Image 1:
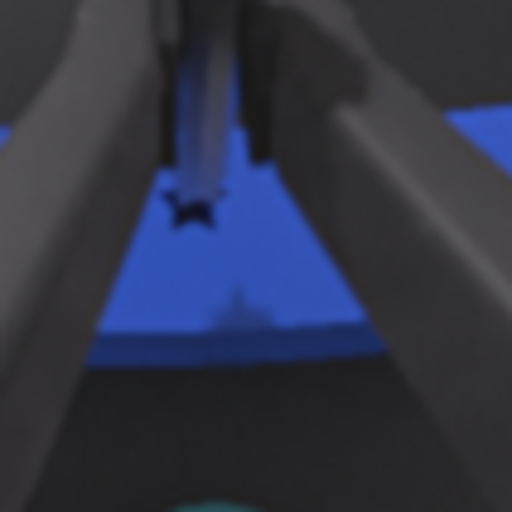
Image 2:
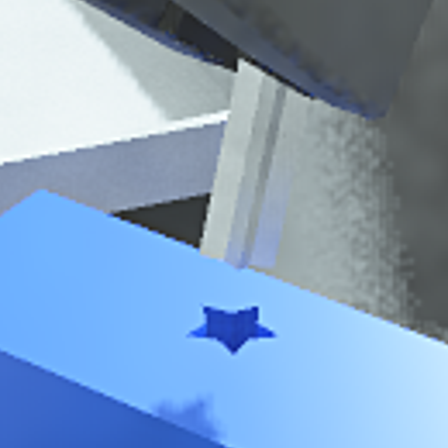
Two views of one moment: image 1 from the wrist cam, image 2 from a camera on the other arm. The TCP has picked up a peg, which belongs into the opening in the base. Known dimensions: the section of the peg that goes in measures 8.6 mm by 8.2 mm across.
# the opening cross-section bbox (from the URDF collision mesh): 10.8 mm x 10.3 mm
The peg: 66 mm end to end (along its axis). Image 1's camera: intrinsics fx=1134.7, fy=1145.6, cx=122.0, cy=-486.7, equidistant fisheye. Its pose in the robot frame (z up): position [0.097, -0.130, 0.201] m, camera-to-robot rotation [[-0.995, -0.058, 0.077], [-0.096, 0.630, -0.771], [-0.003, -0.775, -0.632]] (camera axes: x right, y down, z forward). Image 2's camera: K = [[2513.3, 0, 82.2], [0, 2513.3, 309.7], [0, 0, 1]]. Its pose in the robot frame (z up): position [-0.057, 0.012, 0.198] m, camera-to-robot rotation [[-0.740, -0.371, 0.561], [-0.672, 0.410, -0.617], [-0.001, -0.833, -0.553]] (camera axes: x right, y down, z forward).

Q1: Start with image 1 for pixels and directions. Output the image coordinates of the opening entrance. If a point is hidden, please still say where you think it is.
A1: (193, 202)
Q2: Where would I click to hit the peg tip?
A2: (197, 183)
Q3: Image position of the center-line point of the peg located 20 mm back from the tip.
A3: (204, 96)
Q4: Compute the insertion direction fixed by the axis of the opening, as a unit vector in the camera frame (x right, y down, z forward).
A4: [0.00, 0.77, 0.63]
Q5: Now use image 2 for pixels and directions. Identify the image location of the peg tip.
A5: (235, 257)
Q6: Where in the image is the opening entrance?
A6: (232, 327)
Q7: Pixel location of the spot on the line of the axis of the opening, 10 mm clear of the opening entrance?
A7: (234, 254)
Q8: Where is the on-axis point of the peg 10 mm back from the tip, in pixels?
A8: (253, 174)
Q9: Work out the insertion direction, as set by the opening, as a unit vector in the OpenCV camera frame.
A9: [0.00, 0.83, 0.55]
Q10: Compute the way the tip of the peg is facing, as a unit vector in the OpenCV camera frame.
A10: [-0.18, 0.93, 0.33]
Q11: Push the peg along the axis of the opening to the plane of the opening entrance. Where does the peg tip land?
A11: (232, 327)
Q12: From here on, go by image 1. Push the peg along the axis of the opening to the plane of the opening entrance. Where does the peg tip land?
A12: (193, 202)
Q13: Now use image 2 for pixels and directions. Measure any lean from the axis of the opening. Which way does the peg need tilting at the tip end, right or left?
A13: Right
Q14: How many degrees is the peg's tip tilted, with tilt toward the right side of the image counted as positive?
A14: -9°
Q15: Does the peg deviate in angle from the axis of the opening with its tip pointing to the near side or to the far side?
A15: Near side
